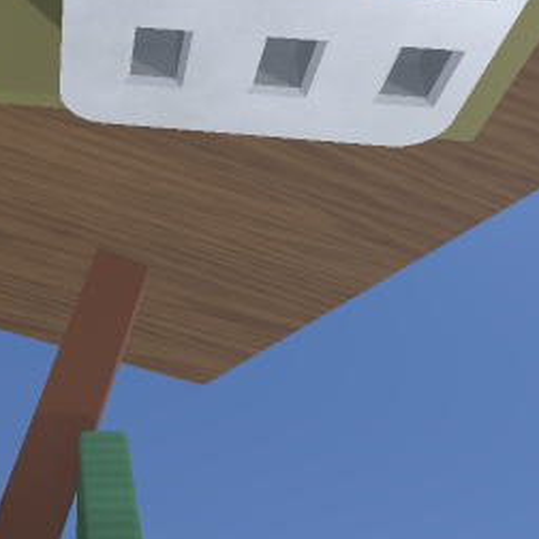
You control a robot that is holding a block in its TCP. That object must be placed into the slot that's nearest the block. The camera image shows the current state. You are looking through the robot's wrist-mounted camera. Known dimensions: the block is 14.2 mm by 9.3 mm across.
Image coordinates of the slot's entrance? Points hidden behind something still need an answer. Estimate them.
(156, 58)
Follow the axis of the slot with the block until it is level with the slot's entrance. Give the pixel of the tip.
(128, 58)
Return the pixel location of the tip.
(120, 272)
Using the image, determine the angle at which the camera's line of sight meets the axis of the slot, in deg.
47°
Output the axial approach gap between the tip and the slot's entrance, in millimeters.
52.4 mm
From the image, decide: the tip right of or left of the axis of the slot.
left
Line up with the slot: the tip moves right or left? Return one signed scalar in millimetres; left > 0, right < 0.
-6.1
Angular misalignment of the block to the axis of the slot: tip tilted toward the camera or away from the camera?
toward
